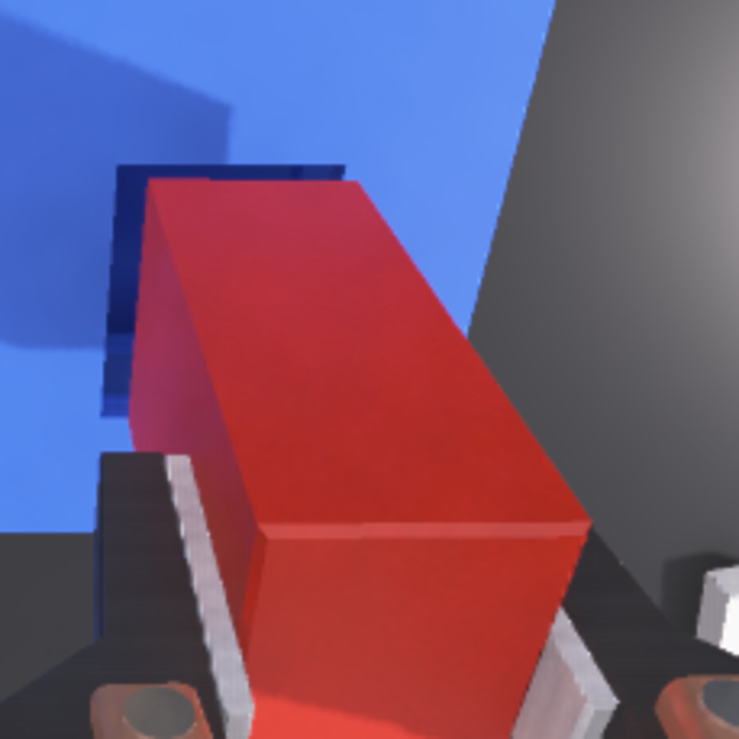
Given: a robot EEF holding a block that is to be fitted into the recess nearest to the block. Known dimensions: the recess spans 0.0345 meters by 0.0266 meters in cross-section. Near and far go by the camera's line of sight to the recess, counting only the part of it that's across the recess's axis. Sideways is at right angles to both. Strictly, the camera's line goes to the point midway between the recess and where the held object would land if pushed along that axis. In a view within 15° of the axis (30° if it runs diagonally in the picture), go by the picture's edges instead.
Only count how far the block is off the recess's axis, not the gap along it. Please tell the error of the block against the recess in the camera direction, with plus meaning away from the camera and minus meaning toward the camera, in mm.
-3.6 mm

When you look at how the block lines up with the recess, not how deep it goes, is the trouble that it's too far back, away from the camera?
No

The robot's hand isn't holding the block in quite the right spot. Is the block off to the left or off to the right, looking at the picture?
It's off to the right.

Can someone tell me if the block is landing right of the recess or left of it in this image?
It's landing right of it.
